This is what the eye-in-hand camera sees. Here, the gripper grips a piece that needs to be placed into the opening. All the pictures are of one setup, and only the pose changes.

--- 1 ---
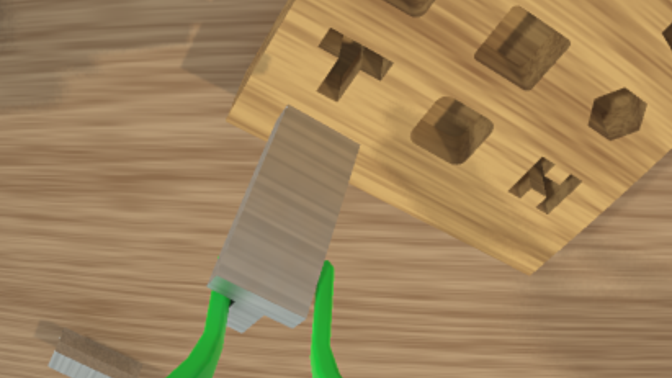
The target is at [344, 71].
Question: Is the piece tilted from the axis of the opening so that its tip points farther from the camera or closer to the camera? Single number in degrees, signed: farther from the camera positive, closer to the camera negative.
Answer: -12

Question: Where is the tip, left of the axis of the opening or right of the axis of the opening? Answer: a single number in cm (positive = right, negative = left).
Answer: -0.46

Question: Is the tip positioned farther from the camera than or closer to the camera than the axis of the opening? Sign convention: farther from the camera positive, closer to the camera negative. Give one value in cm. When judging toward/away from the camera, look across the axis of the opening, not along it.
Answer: 0.29

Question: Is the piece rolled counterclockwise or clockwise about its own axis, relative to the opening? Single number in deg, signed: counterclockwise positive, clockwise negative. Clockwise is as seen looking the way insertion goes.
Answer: -1

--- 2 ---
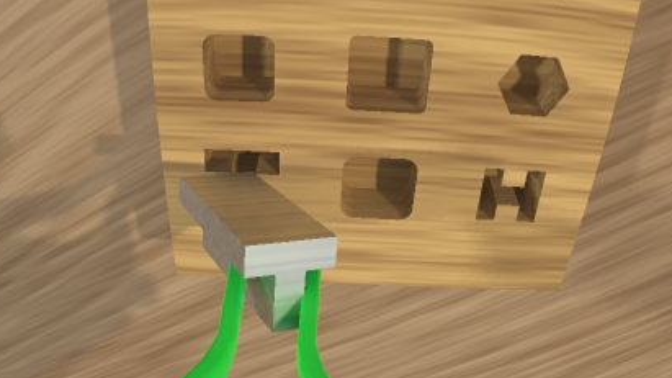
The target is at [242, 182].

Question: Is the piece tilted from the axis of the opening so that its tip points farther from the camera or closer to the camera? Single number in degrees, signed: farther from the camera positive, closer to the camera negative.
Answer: 23

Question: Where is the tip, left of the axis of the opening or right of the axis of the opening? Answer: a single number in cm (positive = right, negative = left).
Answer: -0.44

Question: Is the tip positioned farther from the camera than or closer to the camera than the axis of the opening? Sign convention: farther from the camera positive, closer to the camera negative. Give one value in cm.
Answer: 0.22

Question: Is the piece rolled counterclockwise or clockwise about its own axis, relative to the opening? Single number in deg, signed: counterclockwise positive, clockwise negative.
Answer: -7

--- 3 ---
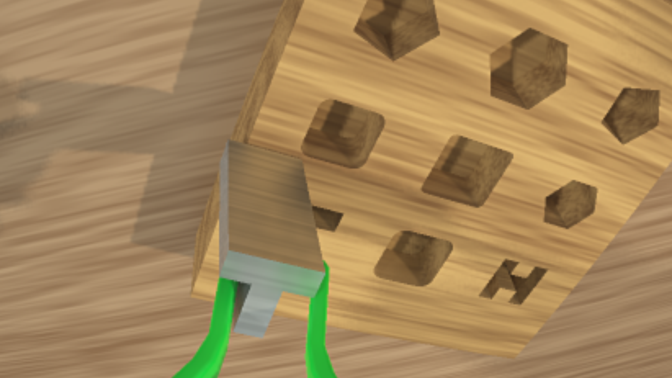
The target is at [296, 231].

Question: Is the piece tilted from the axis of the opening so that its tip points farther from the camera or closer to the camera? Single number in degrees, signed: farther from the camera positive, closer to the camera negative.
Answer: 7

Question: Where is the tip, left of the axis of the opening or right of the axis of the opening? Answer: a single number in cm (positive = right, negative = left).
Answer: -0.96

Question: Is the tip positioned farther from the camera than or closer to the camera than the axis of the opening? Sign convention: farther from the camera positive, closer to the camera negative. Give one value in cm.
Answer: -1.66

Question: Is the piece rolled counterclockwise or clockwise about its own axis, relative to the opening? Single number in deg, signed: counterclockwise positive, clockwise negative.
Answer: 0

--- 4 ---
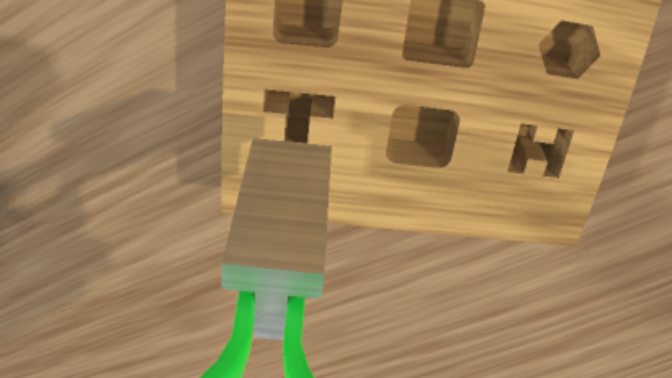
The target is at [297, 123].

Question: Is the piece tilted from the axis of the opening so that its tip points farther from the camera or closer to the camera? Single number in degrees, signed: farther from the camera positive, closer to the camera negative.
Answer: 0

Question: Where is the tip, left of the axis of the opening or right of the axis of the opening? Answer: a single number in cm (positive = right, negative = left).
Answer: 0.00

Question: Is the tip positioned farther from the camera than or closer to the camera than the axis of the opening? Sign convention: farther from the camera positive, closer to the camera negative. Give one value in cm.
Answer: 0.00

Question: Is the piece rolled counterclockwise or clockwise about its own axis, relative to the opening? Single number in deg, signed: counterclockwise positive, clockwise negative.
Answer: 0
